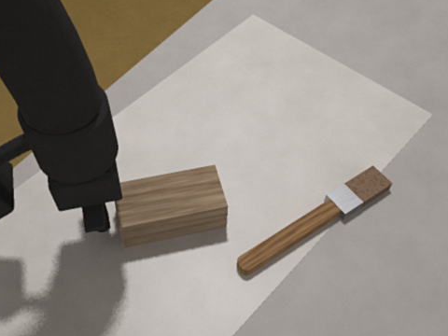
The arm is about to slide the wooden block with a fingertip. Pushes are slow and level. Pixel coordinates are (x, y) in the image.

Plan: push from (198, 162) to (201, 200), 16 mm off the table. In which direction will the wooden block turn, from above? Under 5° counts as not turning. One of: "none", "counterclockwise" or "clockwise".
clockwise
